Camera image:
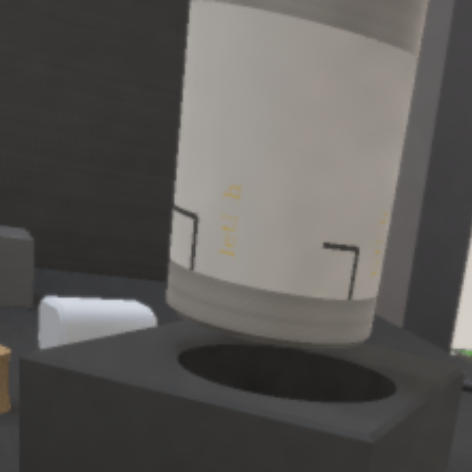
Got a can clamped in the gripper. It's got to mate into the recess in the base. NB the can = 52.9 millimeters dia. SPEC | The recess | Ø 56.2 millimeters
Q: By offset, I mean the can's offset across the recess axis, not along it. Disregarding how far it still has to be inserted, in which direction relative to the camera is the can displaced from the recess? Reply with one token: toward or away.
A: away
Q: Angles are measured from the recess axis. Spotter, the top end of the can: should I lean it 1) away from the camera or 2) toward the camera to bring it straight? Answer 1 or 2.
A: 1
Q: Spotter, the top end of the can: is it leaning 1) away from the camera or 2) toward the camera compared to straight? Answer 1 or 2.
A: 2
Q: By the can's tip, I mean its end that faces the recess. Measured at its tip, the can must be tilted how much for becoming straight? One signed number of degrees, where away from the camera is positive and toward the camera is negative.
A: -2°
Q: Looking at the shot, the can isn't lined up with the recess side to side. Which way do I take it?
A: Right
